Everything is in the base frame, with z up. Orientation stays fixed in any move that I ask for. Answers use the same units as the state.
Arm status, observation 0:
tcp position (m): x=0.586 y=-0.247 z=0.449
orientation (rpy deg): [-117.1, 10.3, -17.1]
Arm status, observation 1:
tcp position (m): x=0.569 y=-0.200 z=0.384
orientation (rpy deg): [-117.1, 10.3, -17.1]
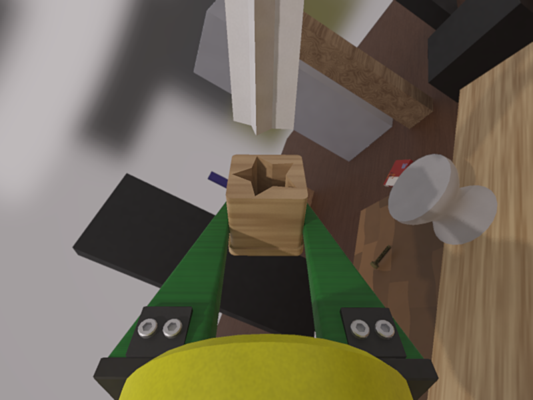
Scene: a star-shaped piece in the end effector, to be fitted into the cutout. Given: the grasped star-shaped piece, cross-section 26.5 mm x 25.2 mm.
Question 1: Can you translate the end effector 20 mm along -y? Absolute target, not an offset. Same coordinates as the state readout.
x=0.569 y=-0.220 z=0.384
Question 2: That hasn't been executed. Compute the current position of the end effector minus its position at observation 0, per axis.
x=-0.017 y=0.047 z=-0.065
